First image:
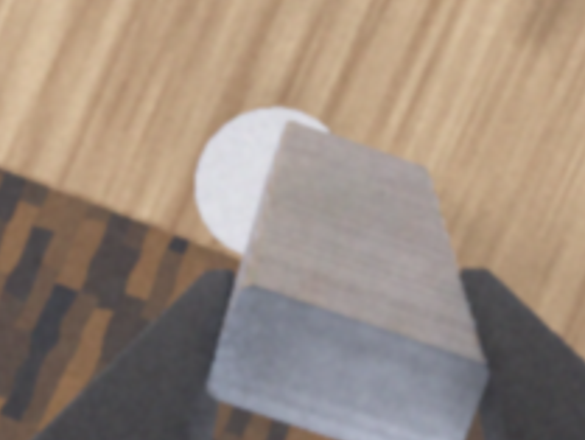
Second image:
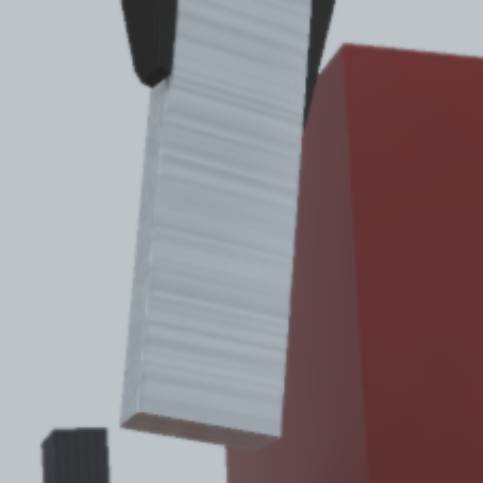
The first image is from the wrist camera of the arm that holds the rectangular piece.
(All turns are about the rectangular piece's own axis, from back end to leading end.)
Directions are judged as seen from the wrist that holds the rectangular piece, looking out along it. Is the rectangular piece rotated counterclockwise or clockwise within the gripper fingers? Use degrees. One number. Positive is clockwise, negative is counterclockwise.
20
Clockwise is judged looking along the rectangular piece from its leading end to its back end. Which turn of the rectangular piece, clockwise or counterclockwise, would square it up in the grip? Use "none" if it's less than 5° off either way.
Clockwise
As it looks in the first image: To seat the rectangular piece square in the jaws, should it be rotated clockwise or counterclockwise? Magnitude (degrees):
Counterclockwise, 20°
